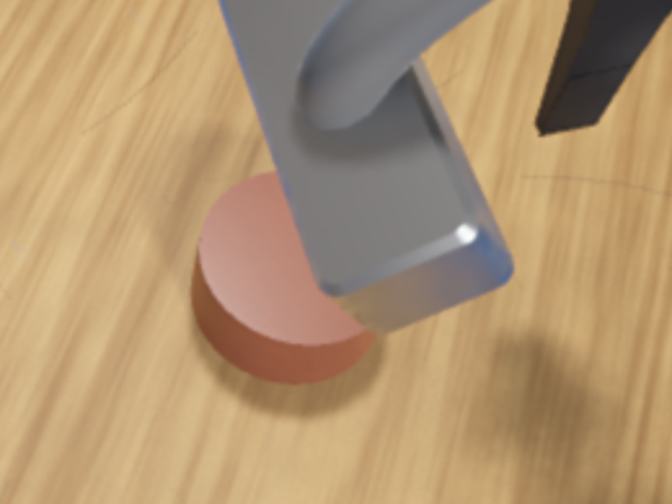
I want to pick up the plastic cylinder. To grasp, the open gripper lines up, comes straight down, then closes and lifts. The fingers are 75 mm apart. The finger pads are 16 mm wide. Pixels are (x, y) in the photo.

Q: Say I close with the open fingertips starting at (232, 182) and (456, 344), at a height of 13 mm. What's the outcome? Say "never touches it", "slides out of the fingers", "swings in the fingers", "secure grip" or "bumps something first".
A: secure grip
